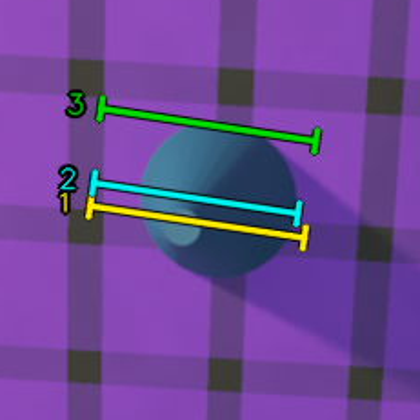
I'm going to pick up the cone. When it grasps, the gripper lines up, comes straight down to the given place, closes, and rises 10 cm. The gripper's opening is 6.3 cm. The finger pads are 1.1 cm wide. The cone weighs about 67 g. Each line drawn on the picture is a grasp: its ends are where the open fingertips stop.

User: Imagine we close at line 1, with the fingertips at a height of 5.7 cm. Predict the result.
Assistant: It's held firmly, and lifts cleanly.
